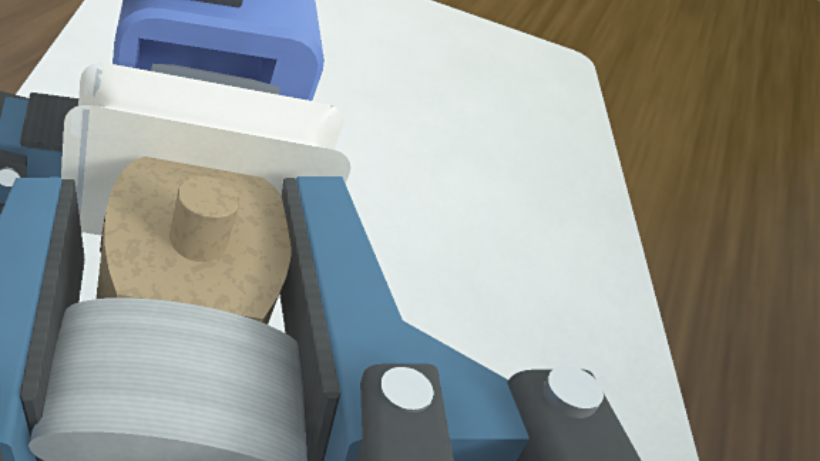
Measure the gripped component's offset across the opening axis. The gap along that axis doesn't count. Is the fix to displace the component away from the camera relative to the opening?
Yes
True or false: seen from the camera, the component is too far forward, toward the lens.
True
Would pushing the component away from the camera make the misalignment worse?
No
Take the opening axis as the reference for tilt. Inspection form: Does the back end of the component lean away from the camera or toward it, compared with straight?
The back end leans 5° toward the camera.
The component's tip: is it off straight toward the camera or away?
Away, by 5°.
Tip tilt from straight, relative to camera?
5° away from the camera.
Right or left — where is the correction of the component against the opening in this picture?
Left
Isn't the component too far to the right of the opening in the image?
Yes
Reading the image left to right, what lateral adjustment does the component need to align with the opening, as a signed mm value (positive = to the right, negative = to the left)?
-2 mm
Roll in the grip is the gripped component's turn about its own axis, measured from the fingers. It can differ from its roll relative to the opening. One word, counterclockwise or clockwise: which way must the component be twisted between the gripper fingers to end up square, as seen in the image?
counterclockwise
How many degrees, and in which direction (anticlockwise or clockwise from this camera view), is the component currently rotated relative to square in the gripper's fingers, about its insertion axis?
9°, clockwise
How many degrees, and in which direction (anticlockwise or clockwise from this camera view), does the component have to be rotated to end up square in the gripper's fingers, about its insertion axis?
9°, anticlockwise
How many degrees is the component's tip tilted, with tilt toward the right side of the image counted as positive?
2°
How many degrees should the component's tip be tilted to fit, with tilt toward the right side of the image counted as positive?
-2°
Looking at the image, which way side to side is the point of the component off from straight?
Right
